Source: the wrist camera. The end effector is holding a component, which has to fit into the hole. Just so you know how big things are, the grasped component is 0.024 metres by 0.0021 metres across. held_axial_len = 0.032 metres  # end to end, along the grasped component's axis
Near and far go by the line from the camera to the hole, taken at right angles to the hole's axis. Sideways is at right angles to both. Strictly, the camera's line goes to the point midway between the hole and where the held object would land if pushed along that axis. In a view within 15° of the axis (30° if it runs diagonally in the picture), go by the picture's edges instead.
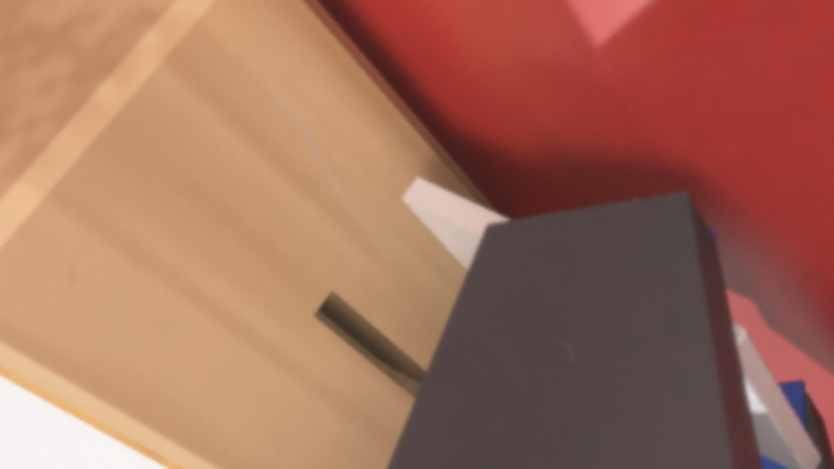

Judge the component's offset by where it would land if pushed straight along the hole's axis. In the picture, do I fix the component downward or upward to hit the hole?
Fix it downward in the picture.
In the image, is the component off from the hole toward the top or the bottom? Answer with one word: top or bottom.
top
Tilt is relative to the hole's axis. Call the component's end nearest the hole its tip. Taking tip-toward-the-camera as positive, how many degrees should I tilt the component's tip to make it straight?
-2 degrees
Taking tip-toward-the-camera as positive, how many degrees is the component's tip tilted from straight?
2 degrees
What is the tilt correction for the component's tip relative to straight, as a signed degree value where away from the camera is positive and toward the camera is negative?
+2°
